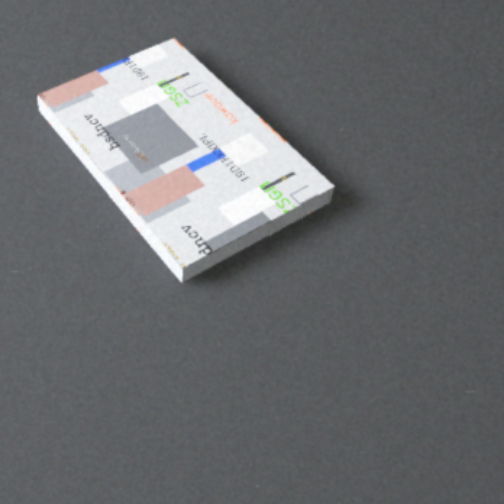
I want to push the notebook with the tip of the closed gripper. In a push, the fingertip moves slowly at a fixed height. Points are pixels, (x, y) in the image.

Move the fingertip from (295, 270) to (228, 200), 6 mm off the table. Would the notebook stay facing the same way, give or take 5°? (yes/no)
yes
